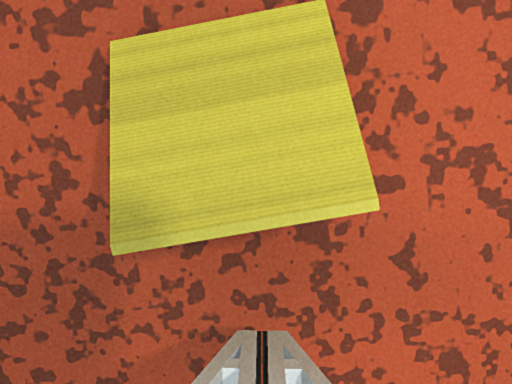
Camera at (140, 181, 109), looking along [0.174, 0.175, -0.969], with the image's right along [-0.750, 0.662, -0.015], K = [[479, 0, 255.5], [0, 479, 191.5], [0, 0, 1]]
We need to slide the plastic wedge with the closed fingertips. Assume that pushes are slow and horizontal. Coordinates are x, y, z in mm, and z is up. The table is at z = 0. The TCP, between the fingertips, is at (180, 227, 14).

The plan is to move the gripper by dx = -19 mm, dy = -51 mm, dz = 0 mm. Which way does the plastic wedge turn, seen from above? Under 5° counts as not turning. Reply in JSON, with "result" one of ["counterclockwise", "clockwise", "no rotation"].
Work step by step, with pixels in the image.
The push goes from (262, 349) to (164, 121).
In the image, it goes mostly up.
The center of mass is at (235, 137).
The push's line passes left of the center of mass.
Pushing up, left of the center of mass, turns it clockwise.
Answer: {"result": "clockwise"}

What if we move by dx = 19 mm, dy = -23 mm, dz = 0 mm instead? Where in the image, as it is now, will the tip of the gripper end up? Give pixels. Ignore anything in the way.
(127, 328)

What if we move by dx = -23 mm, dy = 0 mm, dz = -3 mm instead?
(340, 282)
